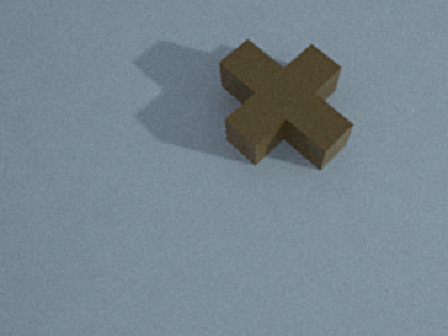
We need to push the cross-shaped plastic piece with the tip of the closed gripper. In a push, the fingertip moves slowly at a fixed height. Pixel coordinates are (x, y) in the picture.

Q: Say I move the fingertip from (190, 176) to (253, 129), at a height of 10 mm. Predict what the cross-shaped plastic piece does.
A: It slides along with almost no turn.
